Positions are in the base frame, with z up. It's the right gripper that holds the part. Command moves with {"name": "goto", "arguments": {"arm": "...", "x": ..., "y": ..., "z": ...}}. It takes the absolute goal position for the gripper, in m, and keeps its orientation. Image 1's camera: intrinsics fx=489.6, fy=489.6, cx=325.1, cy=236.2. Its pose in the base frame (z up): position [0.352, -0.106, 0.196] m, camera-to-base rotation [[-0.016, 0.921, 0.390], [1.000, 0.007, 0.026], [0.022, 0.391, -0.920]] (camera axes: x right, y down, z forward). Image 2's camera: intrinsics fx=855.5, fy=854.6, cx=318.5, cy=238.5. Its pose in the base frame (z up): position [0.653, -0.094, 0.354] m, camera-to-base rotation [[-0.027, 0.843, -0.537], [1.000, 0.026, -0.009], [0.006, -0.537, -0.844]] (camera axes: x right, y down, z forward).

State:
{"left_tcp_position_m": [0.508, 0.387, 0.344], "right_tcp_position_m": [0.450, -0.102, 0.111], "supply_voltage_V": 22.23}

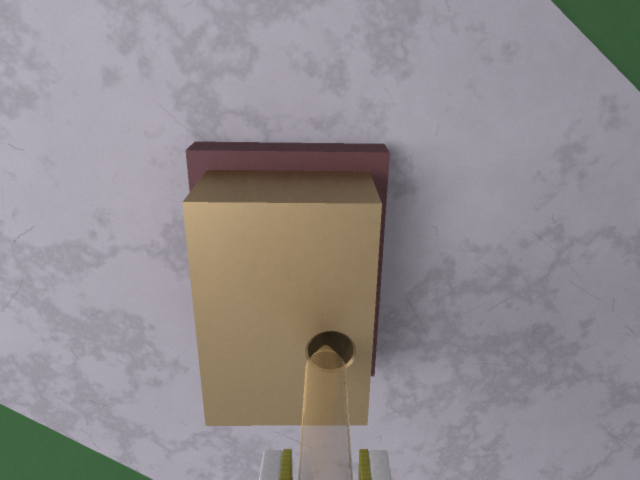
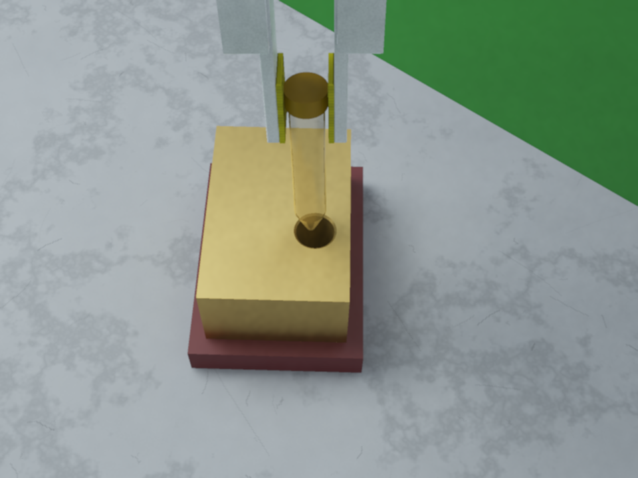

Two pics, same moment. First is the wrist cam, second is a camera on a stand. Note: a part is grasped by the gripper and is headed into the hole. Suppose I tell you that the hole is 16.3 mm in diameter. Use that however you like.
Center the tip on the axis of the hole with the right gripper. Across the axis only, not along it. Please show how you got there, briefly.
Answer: Now at [0.450, -0.102, 0.111]
Move by [0.001, 0.002, 0.000]
x: 0.450 + 0.001 = 0.451
y: -0.102 + 0.002 = -0.100
z: 0.111 + 0.000 = 0.111
So: {"name": "goto", "arguments": {"arm": "right", "x": 0.451, "y": -0.100, "z": 0.111}}
